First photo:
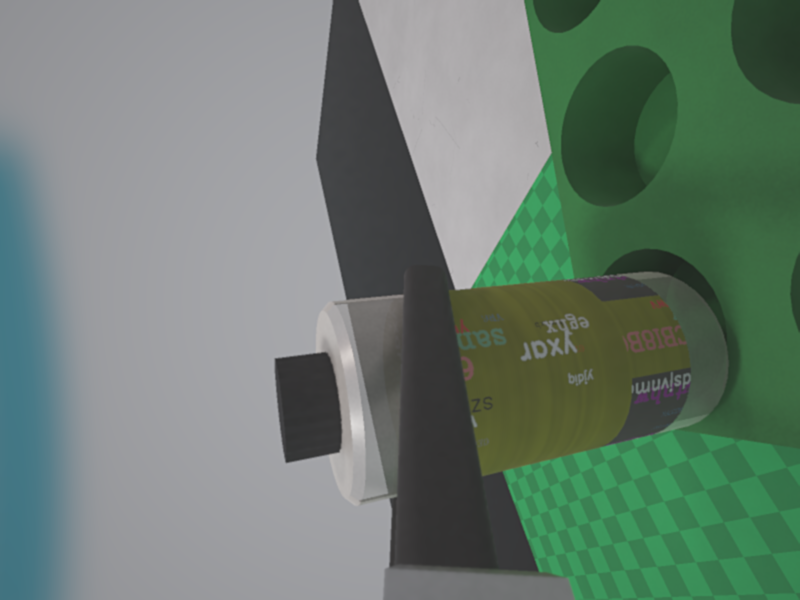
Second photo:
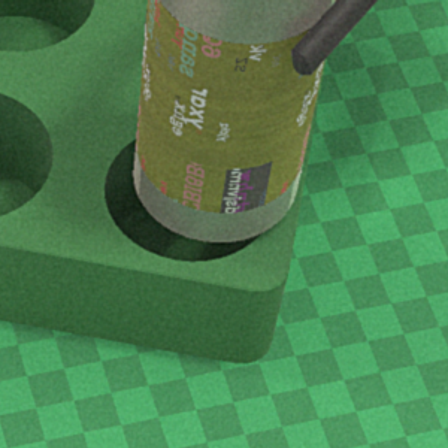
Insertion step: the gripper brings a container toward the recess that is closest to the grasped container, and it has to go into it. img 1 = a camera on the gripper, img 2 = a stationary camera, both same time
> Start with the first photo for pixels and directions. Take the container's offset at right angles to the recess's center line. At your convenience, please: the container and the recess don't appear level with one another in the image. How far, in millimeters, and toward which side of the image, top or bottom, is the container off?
Toward the bottom, 6.9 mm

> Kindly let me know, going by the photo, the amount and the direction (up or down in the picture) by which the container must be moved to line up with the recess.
Up, 6.9 mm

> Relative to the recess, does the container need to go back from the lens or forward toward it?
Back from the lens, 3.1 mm.

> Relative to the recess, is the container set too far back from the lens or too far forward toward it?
Too far forward toward the lens, 3.1 mm.
